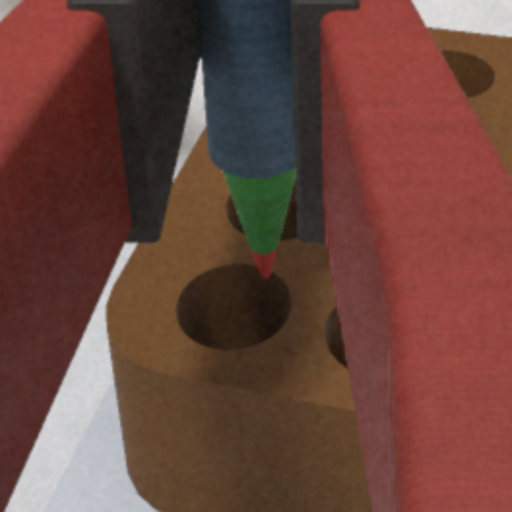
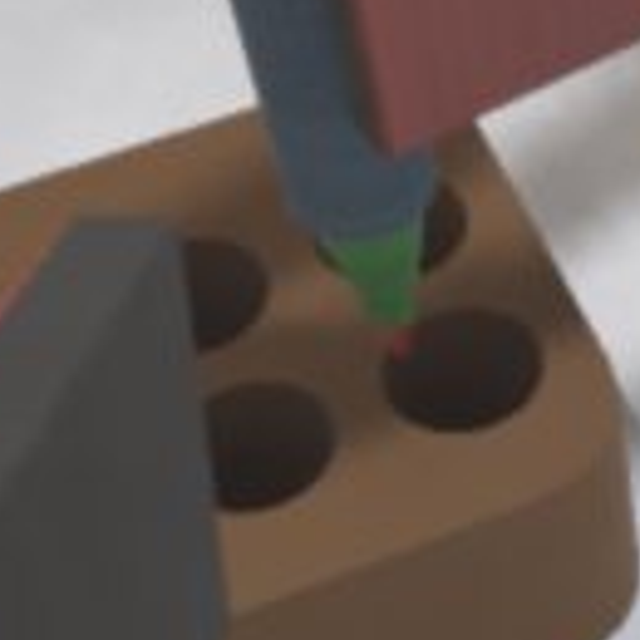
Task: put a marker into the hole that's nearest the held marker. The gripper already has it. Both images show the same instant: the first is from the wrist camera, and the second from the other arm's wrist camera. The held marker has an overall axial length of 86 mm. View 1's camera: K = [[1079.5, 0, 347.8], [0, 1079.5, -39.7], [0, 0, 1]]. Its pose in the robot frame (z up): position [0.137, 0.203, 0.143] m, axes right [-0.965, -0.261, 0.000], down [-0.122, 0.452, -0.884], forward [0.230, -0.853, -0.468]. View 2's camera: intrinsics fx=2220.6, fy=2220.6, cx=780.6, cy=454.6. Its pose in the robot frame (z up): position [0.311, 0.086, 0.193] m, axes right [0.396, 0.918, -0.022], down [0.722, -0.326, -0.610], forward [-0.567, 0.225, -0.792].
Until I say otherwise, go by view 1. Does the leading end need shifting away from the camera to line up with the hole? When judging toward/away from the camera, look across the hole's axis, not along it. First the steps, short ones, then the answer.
View 1: leading end at (265, 274), hole at (234, 304)
View 2: leading end at (402, 352), hole at (462, 369)
Let g be the gap along the axis, d the offset away from view 1's camera, and s the offset to the right in view 1
s ≈ 4.3 mm
In view 1 it looks 3.4 mm out along the axis: 0.7 g + 0.71 d - 0.01 s = 3.4
In view 2 it looks 2.6 mm out along the axis: 0.65 g - 0.39 d + 0.65 s = 2.6
Solving: g = 1.6 mm, d = 3.2 mm
So: No
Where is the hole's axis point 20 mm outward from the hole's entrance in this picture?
(225, 184)
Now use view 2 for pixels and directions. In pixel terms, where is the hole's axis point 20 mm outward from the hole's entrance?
(430, 217)
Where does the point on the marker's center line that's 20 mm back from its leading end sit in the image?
(364, 198)
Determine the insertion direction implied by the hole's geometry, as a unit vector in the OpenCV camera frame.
[0.02, 0.61, 0.79]
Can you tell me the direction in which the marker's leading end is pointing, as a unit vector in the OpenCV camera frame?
[0.02, 0.61, 0.79]
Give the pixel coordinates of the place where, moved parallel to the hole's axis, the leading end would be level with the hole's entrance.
(404, 363)
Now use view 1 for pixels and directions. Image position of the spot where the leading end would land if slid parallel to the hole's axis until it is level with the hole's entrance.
(266, 283)
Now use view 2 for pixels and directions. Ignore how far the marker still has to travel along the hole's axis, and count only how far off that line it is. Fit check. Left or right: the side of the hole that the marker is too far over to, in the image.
Left
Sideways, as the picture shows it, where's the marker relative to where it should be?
Too far left
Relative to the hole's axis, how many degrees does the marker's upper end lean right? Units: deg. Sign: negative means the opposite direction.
0
